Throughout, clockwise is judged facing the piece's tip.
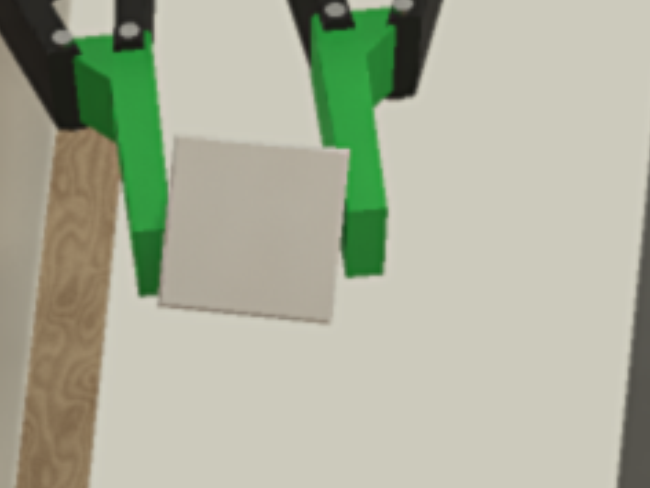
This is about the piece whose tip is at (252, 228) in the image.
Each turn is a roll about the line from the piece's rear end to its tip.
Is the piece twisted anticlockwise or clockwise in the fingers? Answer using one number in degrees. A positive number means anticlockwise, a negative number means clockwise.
-11.0
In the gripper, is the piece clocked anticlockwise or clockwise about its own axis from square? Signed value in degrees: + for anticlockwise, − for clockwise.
-11.0
